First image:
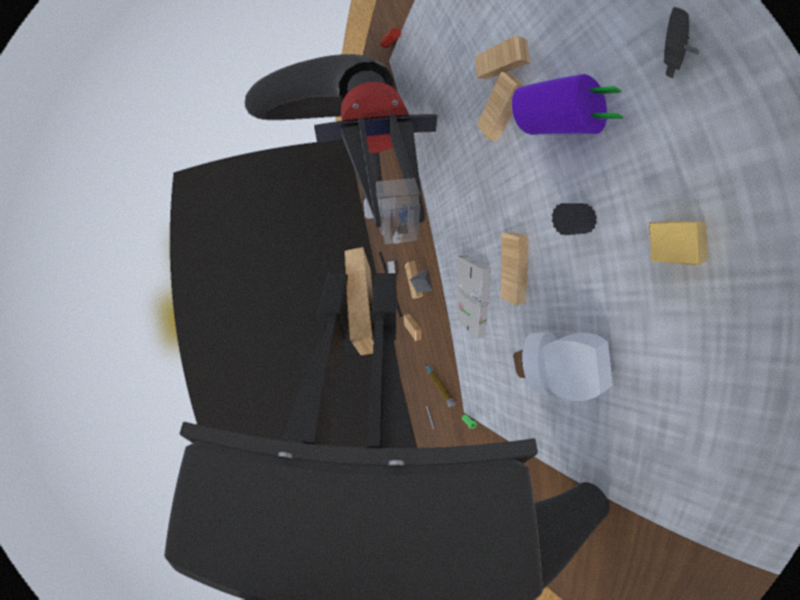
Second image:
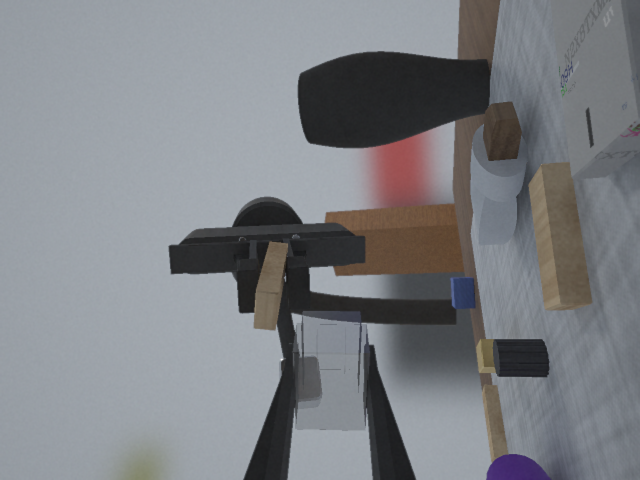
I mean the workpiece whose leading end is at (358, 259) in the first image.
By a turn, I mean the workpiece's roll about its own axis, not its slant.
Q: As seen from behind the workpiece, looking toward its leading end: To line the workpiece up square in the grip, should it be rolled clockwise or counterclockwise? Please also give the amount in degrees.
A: 6.5 degrees clockwise
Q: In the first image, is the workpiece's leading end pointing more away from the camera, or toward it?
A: Away
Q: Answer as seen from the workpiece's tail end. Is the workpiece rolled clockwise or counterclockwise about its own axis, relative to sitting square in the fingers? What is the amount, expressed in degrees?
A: 6.5 degrees counterclockwise
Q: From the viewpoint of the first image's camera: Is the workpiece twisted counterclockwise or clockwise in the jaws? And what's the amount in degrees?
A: 6.5 degrees counterclockwise
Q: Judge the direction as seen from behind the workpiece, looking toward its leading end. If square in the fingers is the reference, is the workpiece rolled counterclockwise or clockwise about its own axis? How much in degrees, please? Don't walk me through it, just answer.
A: 6.5 degrees counterclockwise
